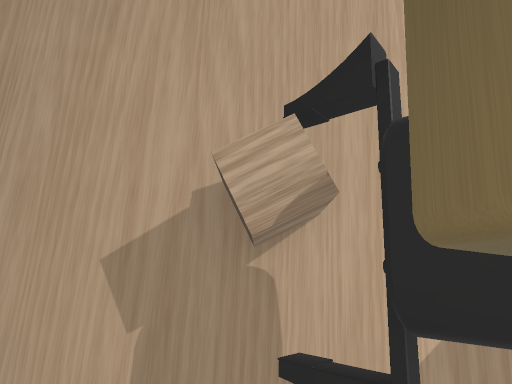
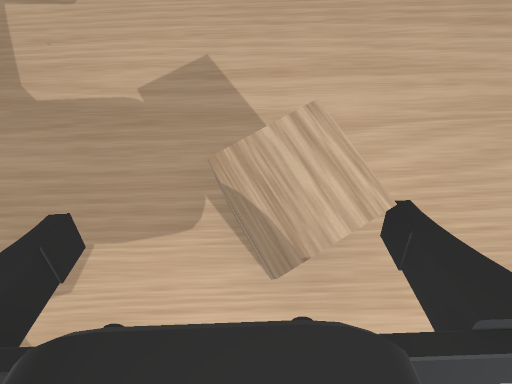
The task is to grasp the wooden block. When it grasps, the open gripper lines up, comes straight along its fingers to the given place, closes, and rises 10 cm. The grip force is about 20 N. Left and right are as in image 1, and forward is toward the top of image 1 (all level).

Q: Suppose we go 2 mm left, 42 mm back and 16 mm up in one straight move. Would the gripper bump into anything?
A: Yes.
